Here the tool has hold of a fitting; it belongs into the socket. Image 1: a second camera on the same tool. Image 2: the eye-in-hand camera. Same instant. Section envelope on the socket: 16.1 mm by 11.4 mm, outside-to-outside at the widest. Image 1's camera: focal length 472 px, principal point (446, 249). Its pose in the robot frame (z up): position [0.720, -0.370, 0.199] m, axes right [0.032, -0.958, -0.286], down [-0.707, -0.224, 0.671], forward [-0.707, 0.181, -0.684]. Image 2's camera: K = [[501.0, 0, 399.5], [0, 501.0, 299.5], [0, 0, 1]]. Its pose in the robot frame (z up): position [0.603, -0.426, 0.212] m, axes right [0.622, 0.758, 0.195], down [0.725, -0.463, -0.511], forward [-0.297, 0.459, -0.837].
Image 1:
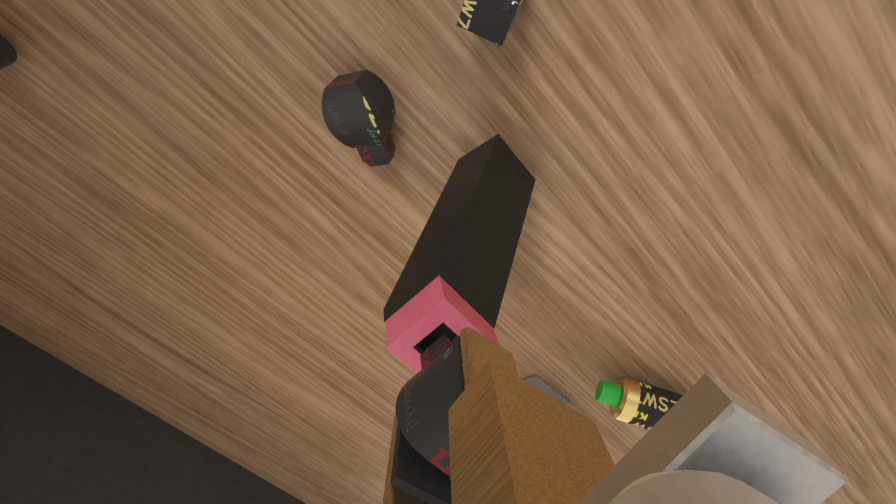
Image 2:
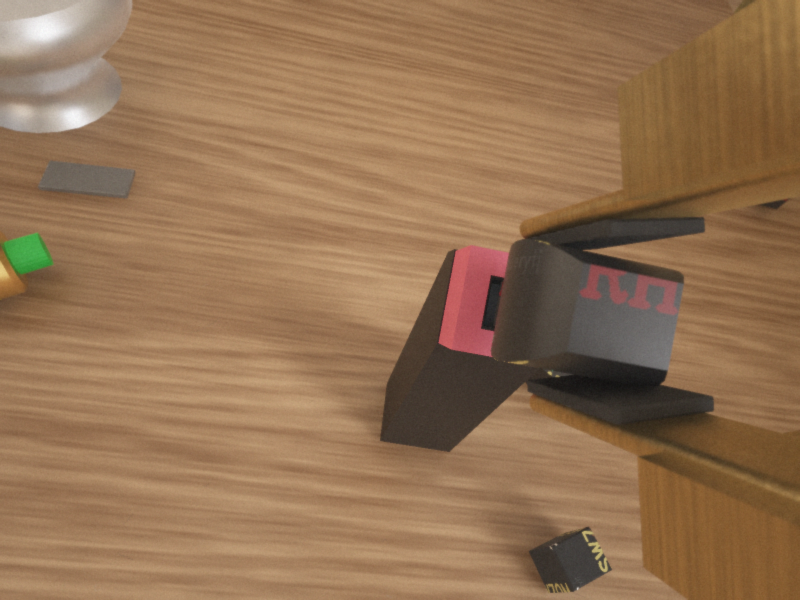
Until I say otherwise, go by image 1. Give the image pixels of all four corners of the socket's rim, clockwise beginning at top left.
(416, 347), (442, 325), (474, 354), (449, 375)
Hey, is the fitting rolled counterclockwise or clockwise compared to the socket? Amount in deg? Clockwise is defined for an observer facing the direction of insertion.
0°
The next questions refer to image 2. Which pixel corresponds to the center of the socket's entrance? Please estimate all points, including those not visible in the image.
(521, 308)
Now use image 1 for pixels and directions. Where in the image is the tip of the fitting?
(446, 351)
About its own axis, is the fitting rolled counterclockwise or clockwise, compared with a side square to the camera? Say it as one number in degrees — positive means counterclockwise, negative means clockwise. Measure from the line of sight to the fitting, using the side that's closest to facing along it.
31
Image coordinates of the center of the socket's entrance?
(446, 350)
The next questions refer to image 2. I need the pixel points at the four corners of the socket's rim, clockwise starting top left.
(493, 279), (556, 291), (548, 337), (484, 325)
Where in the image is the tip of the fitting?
(521, 309)
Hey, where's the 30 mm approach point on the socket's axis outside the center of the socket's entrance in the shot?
(579, 313)
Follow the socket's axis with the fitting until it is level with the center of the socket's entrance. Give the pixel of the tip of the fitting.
(521, 309)
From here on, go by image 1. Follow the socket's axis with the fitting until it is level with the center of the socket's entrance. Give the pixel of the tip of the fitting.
(446, 350)
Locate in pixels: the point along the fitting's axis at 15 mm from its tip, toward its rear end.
(452, 380)
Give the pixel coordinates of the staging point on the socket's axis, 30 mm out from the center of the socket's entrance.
(460, 416)
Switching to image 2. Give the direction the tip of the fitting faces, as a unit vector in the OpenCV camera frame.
[-0.12, -0.01, 0.99]
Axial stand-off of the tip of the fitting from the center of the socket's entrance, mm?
0 mm
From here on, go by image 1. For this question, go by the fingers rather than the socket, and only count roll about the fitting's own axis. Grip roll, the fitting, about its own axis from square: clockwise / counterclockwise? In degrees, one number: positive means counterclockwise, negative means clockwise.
-14
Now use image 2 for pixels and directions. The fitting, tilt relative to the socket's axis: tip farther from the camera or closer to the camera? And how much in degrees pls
0°
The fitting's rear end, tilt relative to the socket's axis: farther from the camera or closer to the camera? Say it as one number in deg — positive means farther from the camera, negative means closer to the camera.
0
